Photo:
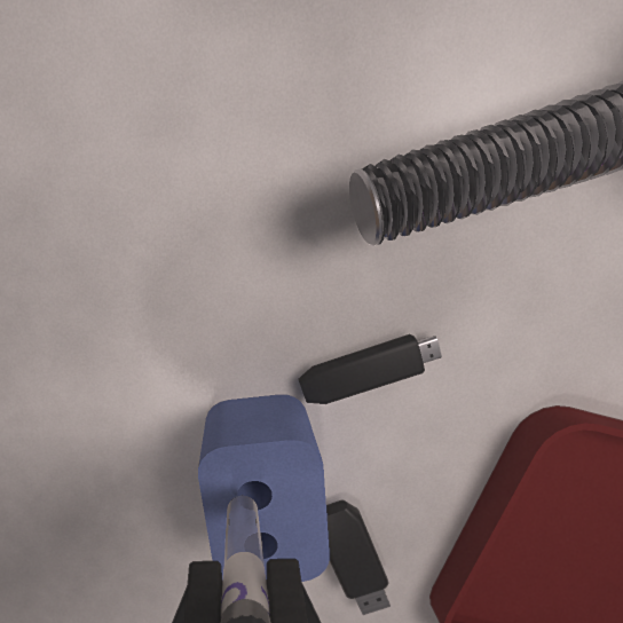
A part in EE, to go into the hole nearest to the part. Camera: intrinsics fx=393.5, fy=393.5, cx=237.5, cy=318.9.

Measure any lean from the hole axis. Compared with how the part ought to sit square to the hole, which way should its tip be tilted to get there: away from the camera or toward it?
Toward it

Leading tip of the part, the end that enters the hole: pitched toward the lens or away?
Away

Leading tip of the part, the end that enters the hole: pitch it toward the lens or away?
Toward the lens

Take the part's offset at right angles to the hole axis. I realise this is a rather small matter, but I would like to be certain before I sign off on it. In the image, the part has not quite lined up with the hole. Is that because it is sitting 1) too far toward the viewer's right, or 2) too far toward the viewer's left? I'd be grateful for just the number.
2

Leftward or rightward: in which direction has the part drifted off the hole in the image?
Leftward
